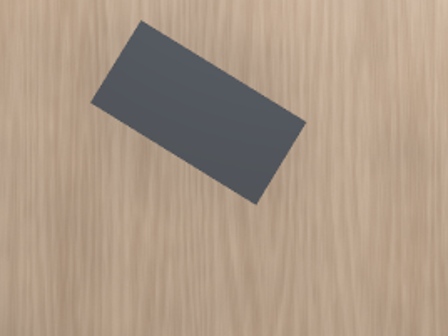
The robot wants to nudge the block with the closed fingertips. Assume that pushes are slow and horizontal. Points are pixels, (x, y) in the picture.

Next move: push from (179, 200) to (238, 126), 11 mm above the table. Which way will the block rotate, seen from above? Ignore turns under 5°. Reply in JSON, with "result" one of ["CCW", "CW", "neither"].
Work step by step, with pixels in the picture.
In the picture, it goes mostly up.
The center of mass is at (194, 109).
The push's line passes right of the center of mass.
Pushing up, right of the center of mass, turns it counterclockwise.
Answer: {"result": "CCW"}
